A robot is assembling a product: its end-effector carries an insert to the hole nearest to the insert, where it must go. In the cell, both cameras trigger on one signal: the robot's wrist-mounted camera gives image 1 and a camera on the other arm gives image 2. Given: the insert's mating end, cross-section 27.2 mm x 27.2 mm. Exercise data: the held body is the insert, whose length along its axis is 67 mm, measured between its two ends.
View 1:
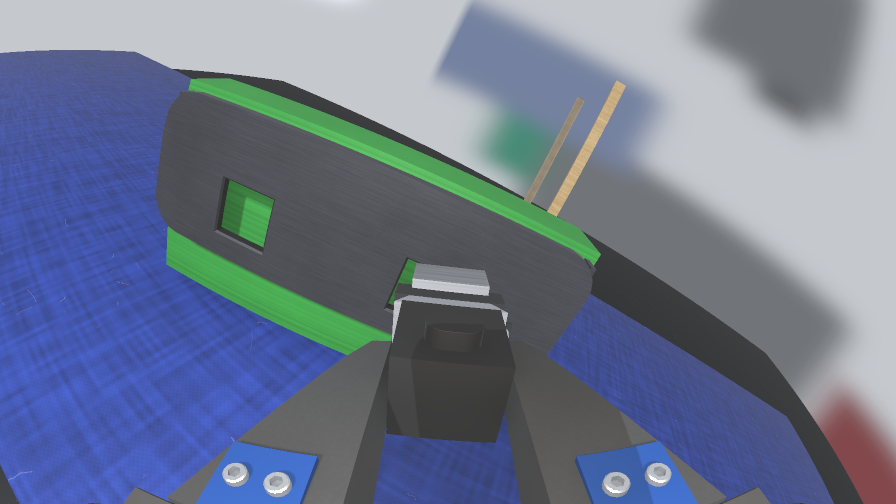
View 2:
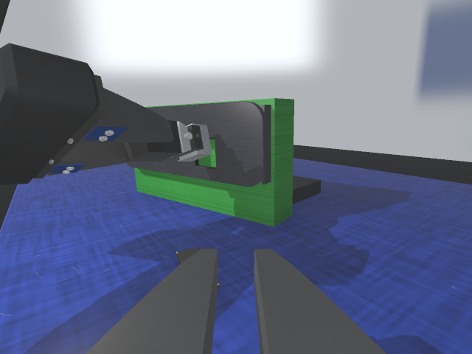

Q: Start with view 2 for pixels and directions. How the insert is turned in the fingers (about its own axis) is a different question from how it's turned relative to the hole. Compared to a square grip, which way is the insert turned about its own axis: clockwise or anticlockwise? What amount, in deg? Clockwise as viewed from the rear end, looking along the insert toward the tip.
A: clockwise, 7°
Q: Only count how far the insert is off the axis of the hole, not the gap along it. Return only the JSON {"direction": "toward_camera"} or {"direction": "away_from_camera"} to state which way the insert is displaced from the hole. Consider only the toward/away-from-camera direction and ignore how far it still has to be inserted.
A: {"direction": "toward_camera"}
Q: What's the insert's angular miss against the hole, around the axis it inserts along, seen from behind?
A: 18 degrees counterclockwise
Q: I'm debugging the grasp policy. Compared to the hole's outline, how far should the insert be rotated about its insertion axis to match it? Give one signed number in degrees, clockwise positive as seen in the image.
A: 18°
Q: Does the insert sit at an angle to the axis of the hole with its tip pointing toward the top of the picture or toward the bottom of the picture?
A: down
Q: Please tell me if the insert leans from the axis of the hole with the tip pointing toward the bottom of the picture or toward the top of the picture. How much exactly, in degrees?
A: down, 8°
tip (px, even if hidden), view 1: (446, 297)
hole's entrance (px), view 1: (425, 297)
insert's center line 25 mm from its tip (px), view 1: (446, 325)
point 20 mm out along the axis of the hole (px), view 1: (420, 323)
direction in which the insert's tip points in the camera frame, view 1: [0.00, -0.27, 0.96]
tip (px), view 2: (200, 143)
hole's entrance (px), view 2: (204, 153)
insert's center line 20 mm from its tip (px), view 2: (183, 142)
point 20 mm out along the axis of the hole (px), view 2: (189, 156)
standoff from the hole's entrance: 11 mm
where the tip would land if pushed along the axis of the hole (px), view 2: (208, 142)
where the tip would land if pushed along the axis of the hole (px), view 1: (447, 283)
